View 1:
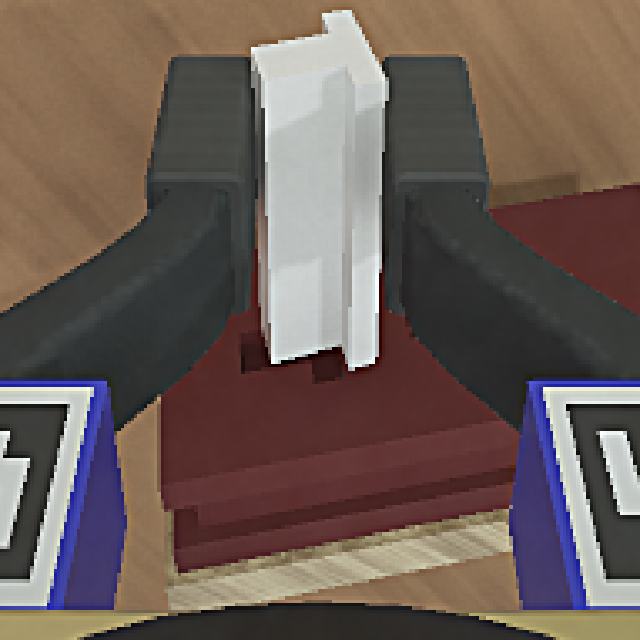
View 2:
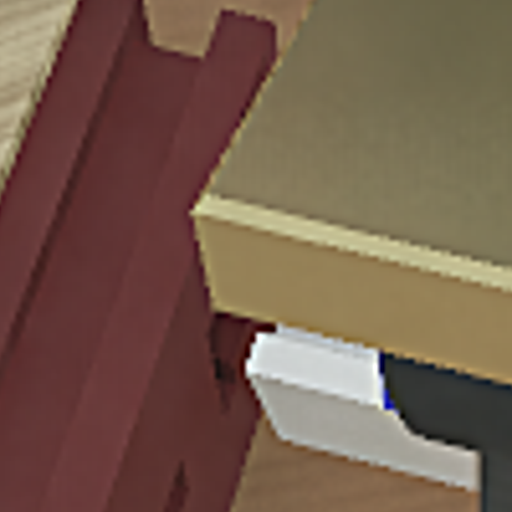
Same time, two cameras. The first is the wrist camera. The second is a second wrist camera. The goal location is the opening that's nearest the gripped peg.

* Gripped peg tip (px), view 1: (313, 331)
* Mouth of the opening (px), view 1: (288, 344)
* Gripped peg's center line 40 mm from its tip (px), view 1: (313, 93)
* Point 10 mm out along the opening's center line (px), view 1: (281, 288)
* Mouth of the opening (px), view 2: (237, 318)
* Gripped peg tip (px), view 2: (286, 340)
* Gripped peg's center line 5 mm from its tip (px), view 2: (339, 353)
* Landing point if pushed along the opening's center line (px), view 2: (221, 324)
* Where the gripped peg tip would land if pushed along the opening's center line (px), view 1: (317, 364)
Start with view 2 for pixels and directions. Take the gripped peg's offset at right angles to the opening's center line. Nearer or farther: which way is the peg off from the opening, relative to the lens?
Nearer
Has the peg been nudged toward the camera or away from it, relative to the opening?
Toward it
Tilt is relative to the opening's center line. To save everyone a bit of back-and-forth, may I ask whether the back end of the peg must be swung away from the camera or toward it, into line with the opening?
Away
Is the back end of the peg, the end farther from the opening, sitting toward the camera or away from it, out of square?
Toward the camera
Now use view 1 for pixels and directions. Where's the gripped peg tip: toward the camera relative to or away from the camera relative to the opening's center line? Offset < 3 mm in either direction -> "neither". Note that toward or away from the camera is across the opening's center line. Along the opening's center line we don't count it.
Toward
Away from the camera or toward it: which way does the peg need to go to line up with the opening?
away
